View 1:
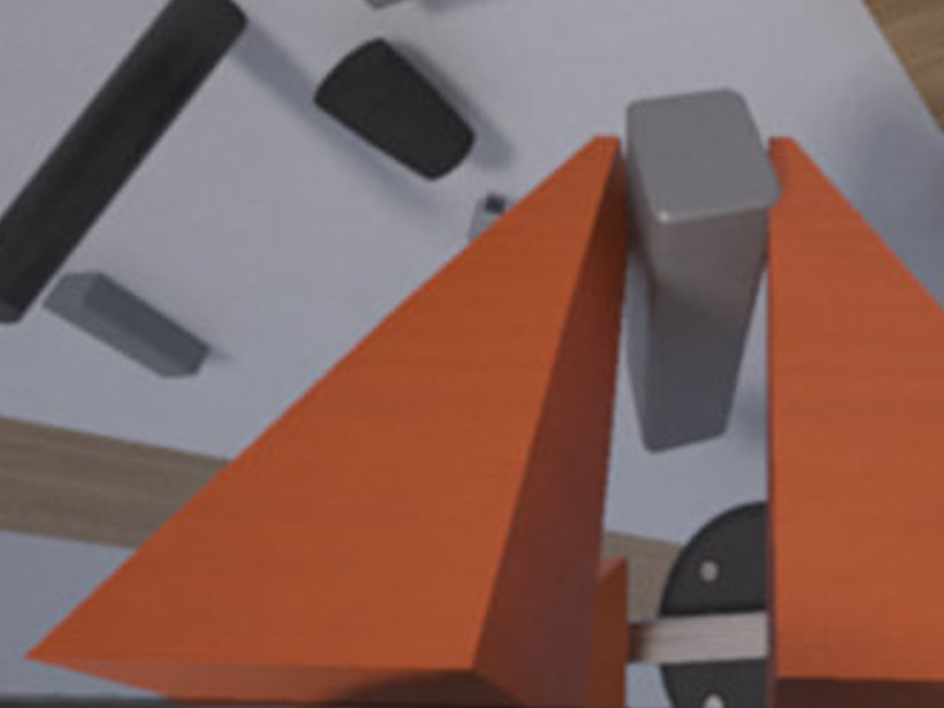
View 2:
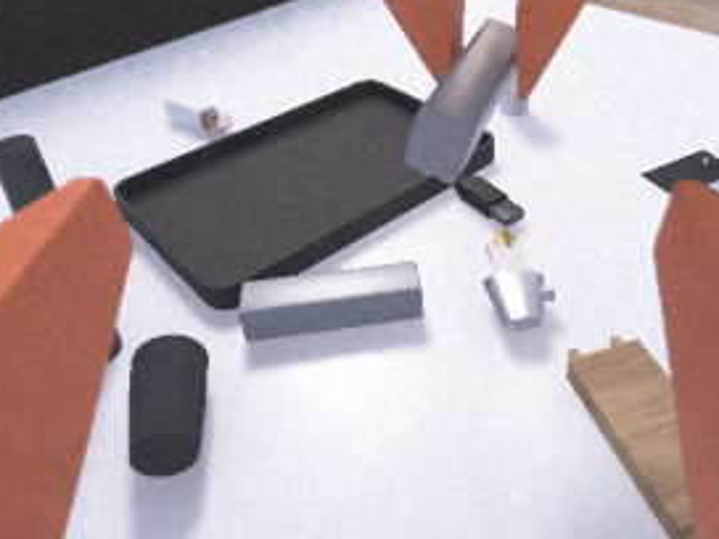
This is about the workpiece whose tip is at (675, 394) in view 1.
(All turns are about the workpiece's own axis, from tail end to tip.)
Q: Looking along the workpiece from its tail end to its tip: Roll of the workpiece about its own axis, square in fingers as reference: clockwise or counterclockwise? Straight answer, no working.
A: counterclockwise
